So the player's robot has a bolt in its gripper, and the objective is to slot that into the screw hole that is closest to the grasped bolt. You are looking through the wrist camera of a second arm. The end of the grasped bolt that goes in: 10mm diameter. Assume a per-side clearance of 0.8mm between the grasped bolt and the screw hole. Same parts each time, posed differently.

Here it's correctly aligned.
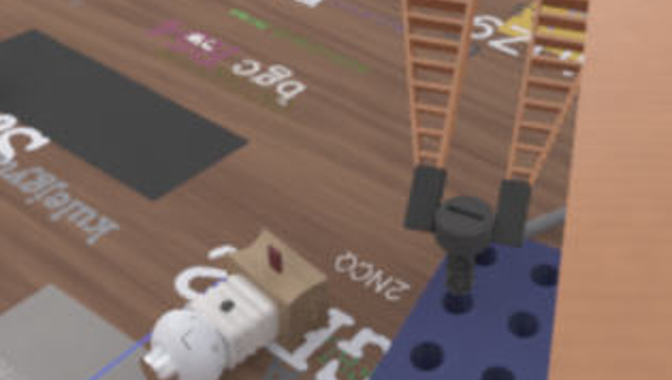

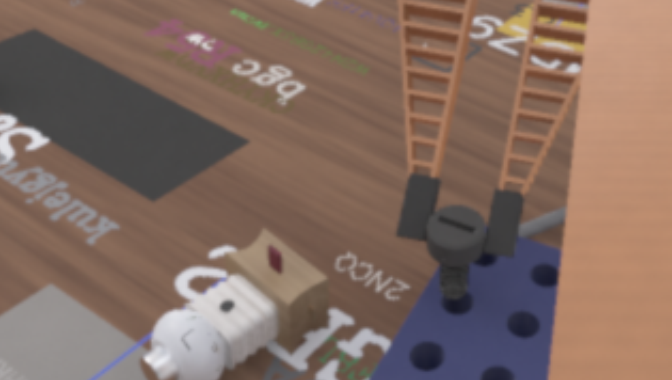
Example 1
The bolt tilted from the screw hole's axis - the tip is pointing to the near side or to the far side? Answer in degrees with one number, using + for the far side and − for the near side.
6
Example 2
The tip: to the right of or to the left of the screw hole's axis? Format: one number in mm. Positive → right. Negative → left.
-1.7
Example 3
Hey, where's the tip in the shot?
(453, 287)
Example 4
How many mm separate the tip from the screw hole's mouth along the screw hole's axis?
4.7 mm

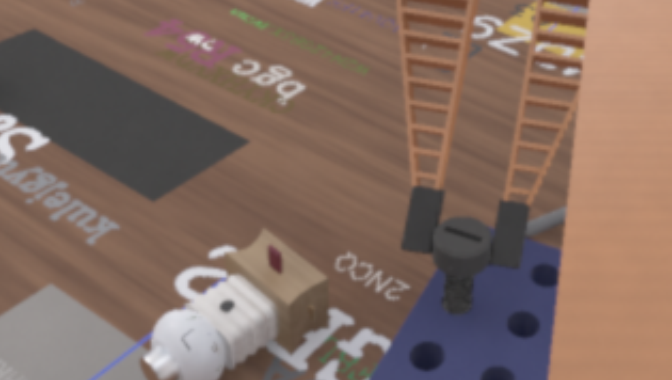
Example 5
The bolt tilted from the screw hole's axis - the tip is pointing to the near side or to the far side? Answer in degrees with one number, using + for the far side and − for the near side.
0
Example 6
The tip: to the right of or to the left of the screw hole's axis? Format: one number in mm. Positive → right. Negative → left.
-0.1
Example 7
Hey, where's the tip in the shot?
(457, 304)
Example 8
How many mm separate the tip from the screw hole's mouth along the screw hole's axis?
2.9 mm

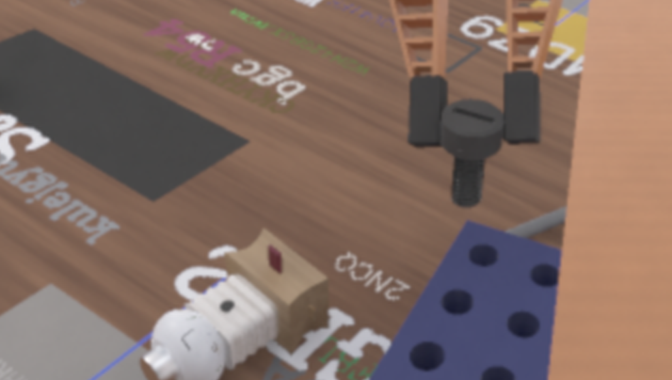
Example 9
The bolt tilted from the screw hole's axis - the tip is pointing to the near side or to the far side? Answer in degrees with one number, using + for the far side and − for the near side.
0
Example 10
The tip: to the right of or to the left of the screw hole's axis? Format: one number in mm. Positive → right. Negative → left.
-0.2
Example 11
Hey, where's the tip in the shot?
(466, 198)
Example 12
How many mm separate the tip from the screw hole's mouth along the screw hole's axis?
48.0 mm

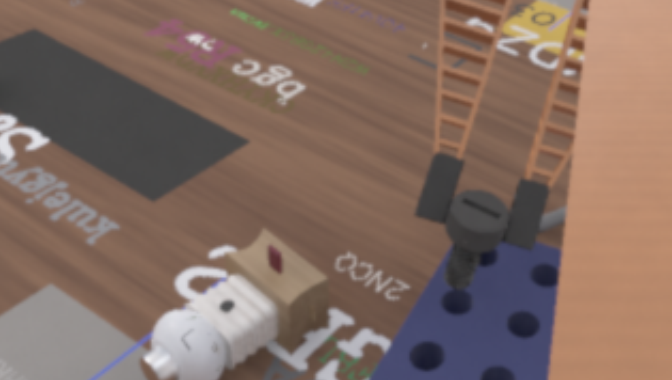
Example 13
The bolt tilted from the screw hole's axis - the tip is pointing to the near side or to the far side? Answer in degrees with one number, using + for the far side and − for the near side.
1
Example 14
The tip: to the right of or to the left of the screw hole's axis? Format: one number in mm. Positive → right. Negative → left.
-0.7
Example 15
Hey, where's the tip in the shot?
(457, 278)
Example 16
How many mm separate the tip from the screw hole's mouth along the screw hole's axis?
15.7 mm

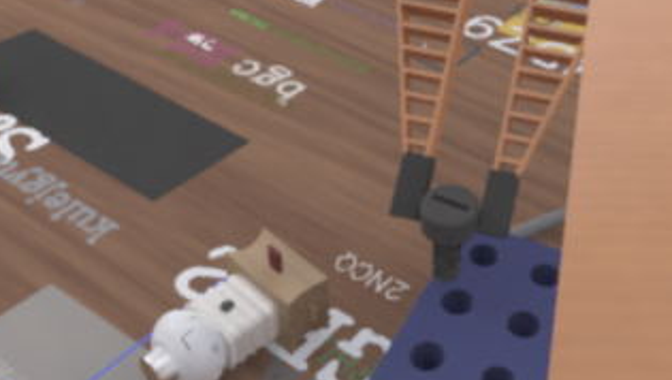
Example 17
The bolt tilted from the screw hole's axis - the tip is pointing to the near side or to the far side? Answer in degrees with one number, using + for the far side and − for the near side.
2
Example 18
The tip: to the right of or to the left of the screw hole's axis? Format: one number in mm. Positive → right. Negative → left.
-4.8
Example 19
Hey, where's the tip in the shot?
(445, 272)
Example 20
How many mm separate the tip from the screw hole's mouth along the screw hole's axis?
12.0 mm

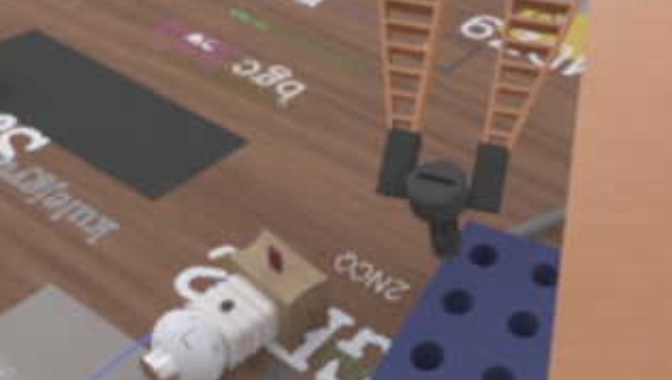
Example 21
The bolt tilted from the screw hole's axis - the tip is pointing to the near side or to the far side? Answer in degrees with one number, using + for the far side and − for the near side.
5
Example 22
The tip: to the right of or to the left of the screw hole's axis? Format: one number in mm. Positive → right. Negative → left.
-5.0
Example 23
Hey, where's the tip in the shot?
(447, 249)
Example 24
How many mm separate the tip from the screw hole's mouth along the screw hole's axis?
24.0 mm
